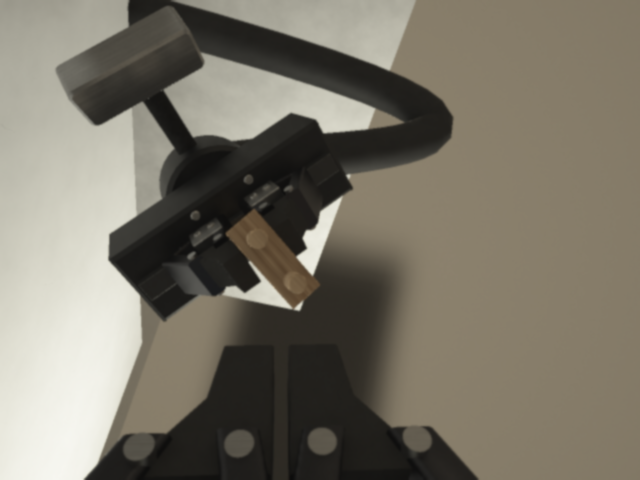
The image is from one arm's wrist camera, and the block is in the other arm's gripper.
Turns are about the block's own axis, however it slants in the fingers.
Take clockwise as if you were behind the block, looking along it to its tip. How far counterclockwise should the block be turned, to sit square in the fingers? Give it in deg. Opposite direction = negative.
+6
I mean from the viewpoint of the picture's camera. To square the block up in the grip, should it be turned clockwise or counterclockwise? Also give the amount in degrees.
Clockwise, 6 degrees
